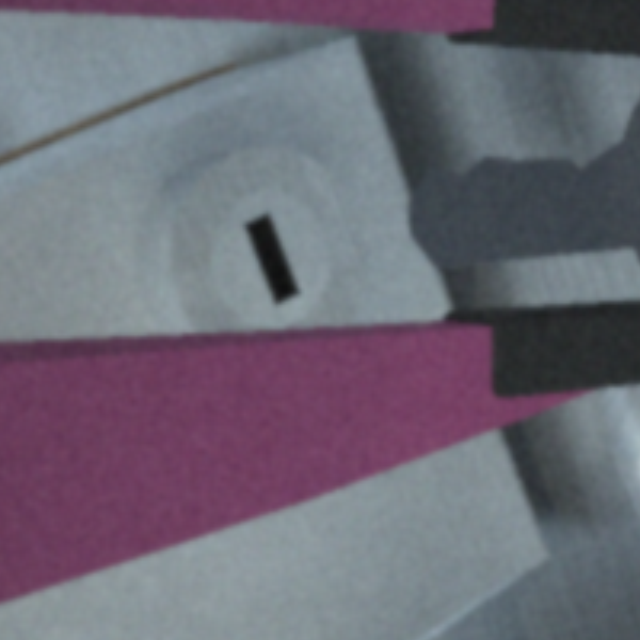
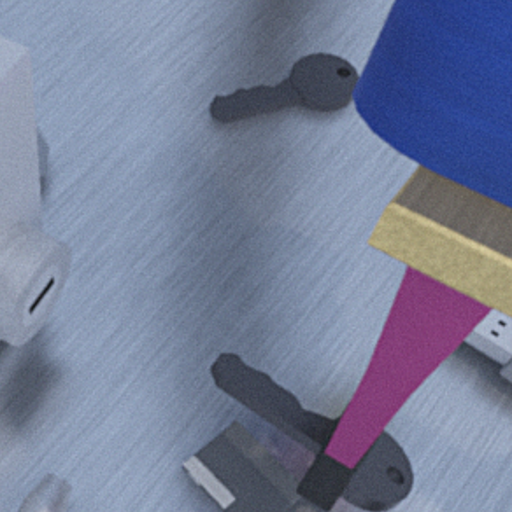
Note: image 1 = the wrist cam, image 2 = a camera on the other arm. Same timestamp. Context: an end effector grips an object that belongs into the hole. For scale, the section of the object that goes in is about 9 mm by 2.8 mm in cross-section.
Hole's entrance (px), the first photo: (272, 259)
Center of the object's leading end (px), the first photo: (419, 219)
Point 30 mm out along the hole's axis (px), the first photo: (408, 251)
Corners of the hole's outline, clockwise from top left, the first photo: (243, 224), (269, 211), (300, 293), (275, 306)
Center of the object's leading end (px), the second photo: (214, 360)
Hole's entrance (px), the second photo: (41, 295)
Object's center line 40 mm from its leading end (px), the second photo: (386, 478)
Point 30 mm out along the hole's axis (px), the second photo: (164, 361)
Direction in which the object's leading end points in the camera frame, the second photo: [-0.81, -0.57, 0.13]
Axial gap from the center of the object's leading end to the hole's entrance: 39.1 mm
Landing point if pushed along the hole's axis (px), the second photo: (51, 275)
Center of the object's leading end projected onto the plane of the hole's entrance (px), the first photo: (237, 235)
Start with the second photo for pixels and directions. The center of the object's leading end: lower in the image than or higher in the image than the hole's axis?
Higher
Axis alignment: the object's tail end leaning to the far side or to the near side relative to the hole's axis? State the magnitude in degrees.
Far side, 9 degrees
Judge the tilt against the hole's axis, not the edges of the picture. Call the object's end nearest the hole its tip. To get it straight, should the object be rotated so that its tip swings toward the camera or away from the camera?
Away from the camera
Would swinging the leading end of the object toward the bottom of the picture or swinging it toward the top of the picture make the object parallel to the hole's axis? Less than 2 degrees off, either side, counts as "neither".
Down
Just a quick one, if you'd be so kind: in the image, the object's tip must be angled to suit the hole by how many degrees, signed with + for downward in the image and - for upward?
+7°
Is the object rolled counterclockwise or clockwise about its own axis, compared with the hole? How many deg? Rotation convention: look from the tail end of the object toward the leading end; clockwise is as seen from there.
Clockwise, 22 degrees
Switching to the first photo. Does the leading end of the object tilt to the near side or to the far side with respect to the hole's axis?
Near side
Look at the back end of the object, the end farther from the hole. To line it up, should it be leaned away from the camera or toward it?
Toward it
